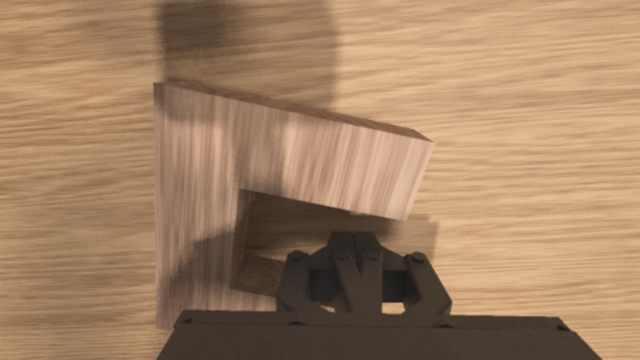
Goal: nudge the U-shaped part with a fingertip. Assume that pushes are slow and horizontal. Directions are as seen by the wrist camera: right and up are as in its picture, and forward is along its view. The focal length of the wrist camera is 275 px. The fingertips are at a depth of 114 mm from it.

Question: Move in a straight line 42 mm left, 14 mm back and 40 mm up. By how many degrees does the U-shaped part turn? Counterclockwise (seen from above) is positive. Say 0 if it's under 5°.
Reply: 22

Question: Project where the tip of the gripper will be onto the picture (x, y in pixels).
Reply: (241, 144)

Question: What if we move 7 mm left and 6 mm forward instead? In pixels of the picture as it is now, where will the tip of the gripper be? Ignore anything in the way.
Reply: (334, 242)

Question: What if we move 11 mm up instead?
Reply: (351, 220)
